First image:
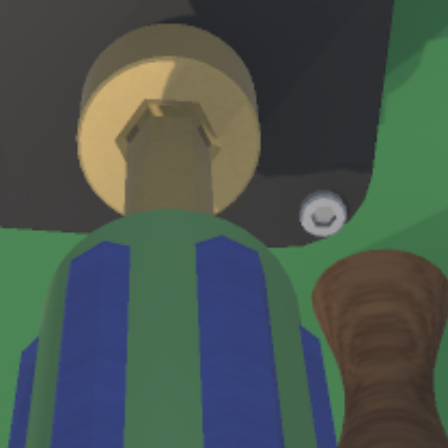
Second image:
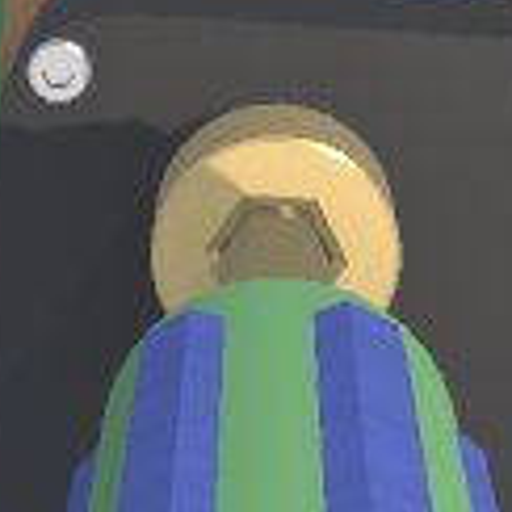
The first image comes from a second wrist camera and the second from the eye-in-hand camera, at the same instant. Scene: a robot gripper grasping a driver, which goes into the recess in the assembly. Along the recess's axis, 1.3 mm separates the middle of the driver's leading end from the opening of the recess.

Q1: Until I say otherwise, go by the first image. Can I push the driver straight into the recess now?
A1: Yes. It's lined up and straight, so push it straight in.
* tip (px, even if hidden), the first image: (168, 148)
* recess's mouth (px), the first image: (168, 144)
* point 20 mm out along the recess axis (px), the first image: (168, 213)
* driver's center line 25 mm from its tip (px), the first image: (169, 238)
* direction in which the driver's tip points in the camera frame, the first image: [0.08, -0.37, 0.92]
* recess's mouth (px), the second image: (275, 258)
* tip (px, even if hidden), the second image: (275, 262)
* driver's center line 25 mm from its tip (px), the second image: (277, 355)
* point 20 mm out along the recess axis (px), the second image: (278, 330)
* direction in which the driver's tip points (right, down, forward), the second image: [0.08, -0.26, 0.96]
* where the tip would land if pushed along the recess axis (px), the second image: (275, 257)
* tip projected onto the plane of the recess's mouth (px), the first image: (168, 144)
